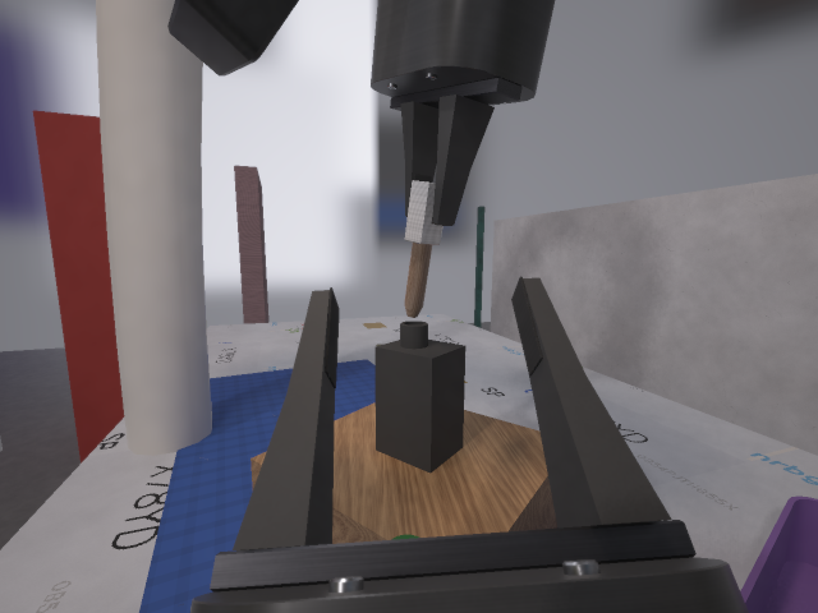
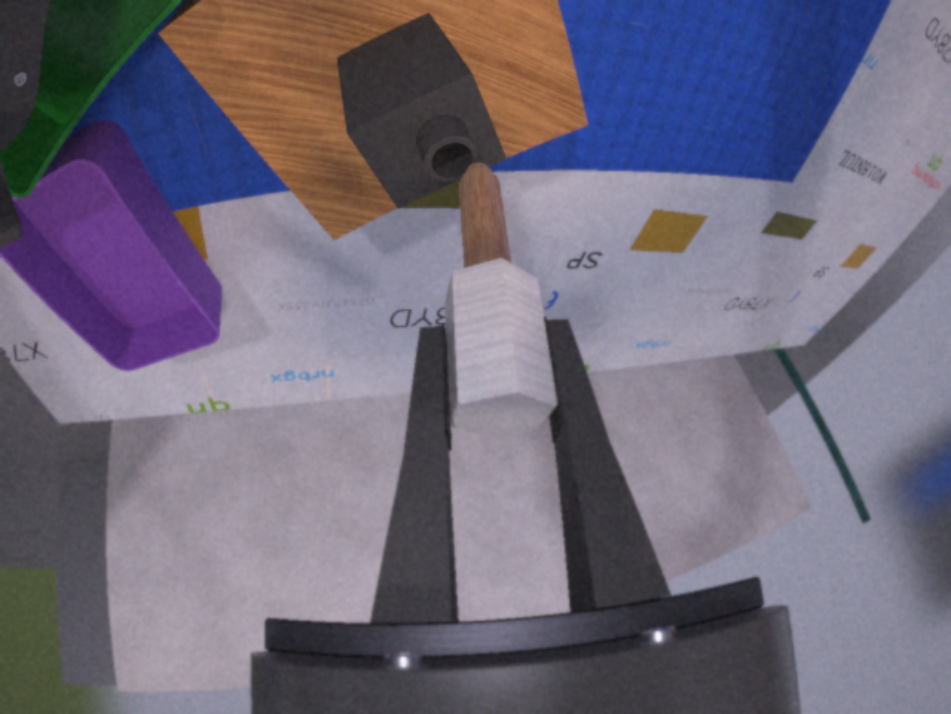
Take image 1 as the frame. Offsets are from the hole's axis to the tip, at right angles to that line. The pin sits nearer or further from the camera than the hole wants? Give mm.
Further, 7 mm.
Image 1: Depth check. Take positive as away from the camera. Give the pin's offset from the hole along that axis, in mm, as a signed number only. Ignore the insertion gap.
+7
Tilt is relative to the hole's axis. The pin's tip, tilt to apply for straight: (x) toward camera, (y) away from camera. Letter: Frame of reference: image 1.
x
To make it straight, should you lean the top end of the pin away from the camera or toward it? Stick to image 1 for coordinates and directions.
away
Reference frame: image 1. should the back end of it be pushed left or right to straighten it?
left
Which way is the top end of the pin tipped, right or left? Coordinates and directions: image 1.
It's tipped right.
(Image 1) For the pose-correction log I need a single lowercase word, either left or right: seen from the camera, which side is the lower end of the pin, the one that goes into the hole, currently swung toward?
left
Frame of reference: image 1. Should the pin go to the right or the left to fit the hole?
It should go to the right.
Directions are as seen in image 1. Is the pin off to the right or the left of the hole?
It's off to the left.
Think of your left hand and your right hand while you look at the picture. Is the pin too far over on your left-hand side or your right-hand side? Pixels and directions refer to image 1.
It's too far over on the left-hand side.
